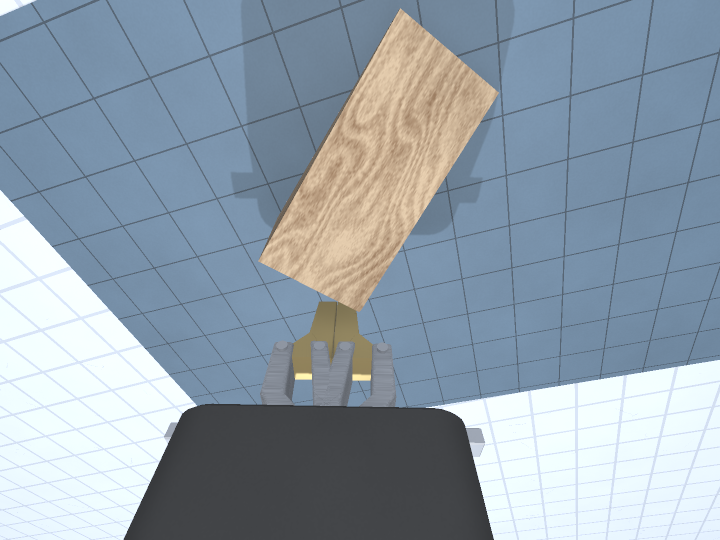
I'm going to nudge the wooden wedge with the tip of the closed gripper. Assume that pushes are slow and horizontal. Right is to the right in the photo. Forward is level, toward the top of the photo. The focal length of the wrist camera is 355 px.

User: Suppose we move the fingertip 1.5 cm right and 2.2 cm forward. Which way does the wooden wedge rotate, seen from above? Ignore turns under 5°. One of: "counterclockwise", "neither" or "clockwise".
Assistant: counterclockwise
